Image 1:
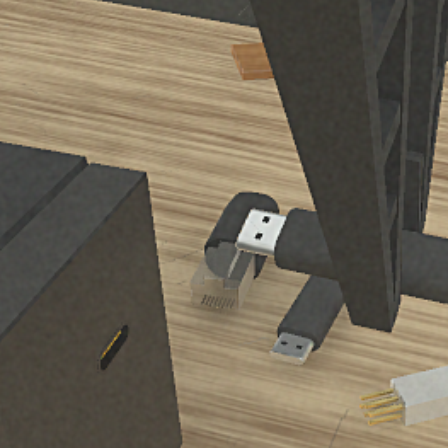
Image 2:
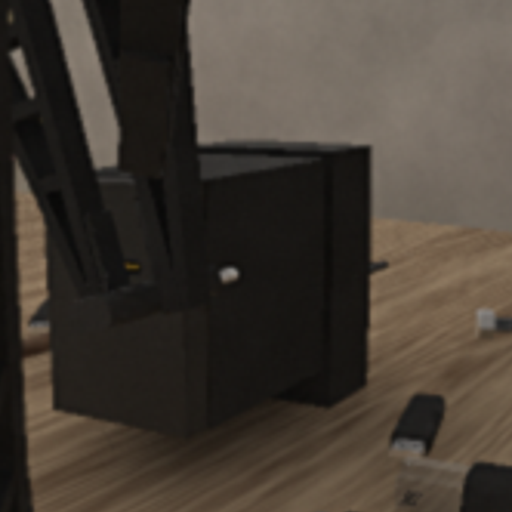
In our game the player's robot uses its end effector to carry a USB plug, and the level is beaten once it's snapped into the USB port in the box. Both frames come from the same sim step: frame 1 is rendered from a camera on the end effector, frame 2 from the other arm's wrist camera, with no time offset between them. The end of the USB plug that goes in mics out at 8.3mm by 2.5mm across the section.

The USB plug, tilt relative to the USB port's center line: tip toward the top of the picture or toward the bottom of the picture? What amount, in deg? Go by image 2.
down, 1°

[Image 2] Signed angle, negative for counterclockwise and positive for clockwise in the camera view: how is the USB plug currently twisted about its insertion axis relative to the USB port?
-17°

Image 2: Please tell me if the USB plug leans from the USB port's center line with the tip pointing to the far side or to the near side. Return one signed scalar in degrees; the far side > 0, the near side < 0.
-2

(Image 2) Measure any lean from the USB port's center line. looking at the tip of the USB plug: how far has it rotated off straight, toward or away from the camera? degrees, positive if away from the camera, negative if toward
-2°

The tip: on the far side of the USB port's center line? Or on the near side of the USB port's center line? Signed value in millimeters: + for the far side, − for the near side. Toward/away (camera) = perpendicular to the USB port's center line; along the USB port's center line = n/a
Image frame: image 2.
-30

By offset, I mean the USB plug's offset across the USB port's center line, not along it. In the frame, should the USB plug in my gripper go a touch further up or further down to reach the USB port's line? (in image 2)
up

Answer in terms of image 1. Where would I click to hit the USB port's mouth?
(114, 347)

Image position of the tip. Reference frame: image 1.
(244, 228)

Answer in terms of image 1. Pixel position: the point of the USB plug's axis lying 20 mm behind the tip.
(360, 252)

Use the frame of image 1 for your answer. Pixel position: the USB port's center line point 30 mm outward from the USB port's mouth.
(321, 388)

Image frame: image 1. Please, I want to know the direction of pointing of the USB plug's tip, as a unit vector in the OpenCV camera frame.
[-0.97, -0.21, 0.14]

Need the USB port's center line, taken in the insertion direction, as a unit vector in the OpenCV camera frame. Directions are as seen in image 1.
[-0.98, -0.18, 0.11]

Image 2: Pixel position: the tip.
(221, 276)

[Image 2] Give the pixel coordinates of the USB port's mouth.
(124, 266)

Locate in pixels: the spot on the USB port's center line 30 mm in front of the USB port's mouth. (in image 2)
(37, 290)

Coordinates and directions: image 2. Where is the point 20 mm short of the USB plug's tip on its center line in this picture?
(162, 293)

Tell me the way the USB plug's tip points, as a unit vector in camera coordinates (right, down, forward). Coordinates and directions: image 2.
[0.65, -0.25, 0.72]

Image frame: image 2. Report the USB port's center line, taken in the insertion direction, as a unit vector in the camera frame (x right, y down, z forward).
[0.62, -0.26, 0.74]

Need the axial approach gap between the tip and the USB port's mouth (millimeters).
8 mm

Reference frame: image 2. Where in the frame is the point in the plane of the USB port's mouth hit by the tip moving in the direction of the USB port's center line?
(241, 269)

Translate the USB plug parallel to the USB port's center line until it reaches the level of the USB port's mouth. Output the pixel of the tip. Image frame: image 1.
(196, 220)

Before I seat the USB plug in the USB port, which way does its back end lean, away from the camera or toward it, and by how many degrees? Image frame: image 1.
Toward the camera, by 2 degrees.

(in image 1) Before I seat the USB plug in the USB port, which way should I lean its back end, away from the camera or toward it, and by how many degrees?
Away from the camera, by 2 degrees.
